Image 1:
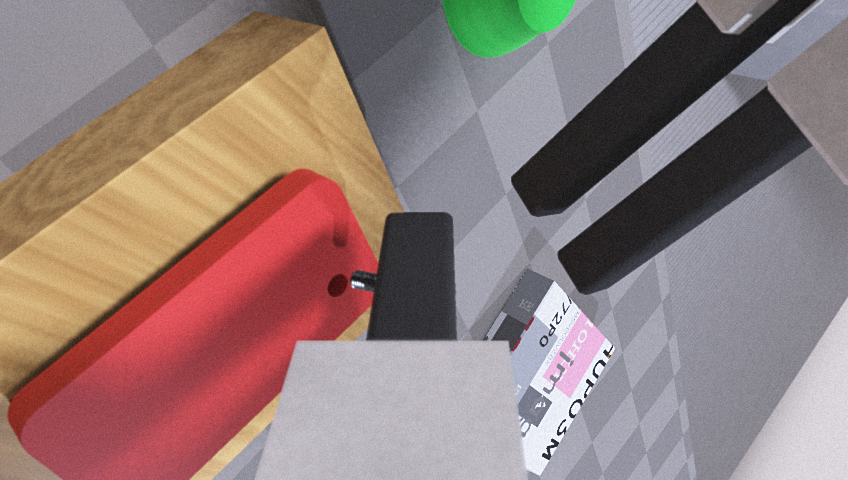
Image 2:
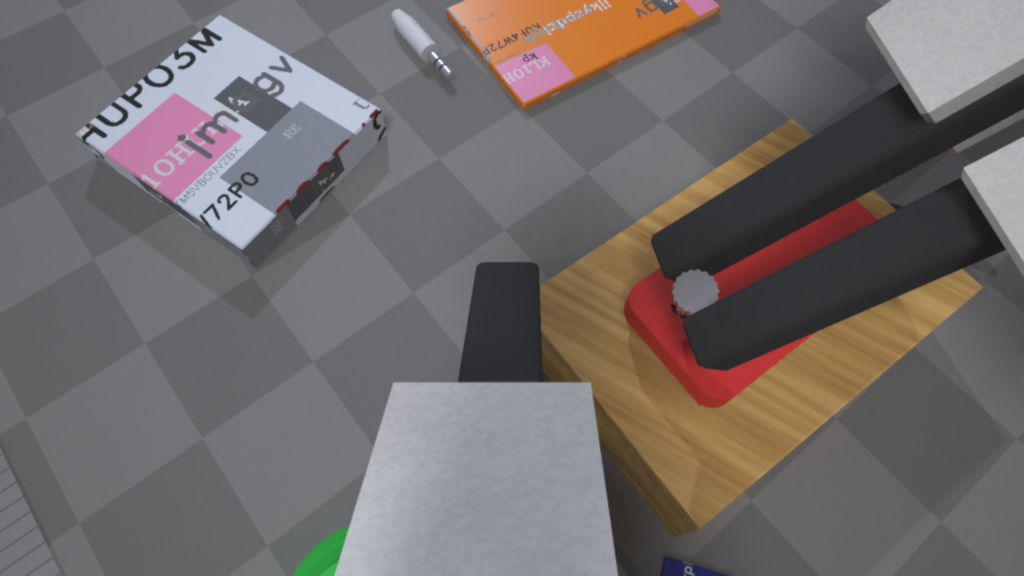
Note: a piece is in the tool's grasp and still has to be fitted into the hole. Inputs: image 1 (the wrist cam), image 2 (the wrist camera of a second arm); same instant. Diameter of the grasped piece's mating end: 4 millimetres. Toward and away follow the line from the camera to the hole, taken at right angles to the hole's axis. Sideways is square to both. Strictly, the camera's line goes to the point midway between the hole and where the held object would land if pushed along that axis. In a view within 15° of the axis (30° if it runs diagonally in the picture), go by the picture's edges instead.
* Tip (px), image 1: (356, 279)
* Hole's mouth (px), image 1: (337, 285)
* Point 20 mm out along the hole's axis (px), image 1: (399, 324)
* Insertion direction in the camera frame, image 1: [-0.68, -0.33, 0.66]
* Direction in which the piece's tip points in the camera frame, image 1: [-0.81, -0.12, 0.58]
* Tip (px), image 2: (685, 311)
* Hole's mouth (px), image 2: (681, 306)
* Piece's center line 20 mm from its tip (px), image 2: (694, 293)
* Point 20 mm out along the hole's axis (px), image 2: (704, 271)
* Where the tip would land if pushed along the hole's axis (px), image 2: (680, 318)
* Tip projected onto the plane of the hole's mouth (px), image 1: (342, 270)
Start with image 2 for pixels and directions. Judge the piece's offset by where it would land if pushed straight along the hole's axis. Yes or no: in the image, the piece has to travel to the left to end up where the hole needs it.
No
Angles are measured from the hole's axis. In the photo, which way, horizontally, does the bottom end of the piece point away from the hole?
Right
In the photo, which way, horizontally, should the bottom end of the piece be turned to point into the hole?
Left
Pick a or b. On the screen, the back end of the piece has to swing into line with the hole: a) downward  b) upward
b
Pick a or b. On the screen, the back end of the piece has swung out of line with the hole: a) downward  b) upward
a
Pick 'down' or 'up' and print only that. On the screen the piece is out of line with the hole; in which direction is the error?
down
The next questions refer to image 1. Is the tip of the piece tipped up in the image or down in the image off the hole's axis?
Down
